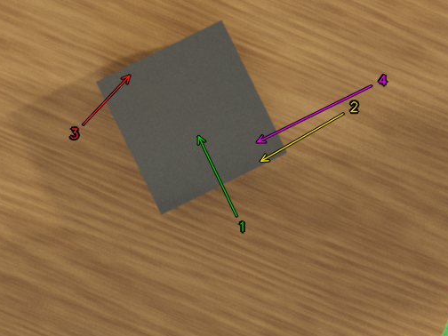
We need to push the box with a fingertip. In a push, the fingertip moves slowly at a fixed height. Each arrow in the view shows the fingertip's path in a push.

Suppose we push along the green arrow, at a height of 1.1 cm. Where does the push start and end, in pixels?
From (236, 216) to (198, 136)

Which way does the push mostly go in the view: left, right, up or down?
up

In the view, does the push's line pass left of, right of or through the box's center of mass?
Through it

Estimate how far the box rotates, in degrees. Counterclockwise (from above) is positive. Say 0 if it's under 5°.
0
